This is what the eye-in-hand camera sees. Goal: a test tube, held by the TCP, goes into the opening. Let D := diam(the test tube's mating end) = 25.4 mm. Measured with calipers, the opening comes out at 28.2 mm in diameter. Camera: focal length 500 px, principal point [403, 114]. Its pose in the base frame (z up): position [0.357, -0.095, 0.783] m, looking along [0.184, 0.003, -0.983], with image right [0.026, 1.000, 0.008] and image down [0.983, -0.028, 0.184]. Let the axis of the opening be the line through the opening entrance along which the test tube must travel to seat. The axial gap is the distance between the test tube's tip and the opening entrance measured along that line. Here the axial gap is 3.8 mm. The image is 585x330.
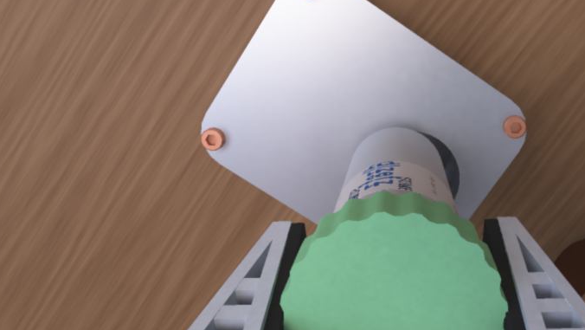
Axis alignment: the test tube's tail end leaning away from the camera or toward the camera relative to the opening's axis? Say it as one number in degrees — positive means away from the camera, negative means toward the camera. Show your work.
Tip at [396, 171]
50 mm back along its center line: [395, 255]
If it were straight, that would be at [395, 255]
The difference has a component of 0.0 px away from the camera
At about 5.27 px/mm, that's 0.0 / 5.27 = 0.0 mm
Its tail end leans asin(0.0 / 50) = 0° that way
=> 0
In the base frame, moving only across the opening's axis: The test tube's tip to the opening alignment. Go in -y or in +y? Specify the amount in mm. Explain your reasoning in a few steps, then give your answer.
Move right ≈ 3.8 mm, along [0.00, 1.00, 0.00]
Move away from the camera ≈ 3.6 mm, along [1.00, 0.00, 0.00]
y: 3.8 × 1.0 + 3.6 × 0.0 = 3.8 mm
=> +y, 3.8 mm
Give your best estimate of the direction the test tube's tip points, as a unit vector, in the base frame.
[0.00, 0.00, -1.00]
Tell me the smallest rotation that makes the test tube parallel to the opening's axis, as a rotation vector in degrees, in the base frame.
[0, 0, 0]
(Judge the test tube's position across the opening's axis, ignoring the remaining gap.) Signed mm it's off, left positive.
3.8 mm
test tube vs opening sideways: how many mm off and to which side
3.8 mm, left
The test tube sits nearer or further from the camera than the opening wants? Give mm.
Nearer, 3.6 mm.
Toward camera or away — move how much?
3.6 mm away from the camera.
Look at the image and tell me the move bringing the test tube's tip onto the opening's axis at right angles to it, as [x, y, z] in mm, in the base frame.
[3.6, 3.8, 0.0]
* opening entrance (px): [410, 179]
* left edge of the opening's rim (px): [360, 180]
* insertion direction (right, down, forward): [-0.01, -0.18, 0.98]
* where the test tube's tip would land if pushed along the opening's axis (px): [396, 167]
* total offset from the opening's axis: 5.2 mm
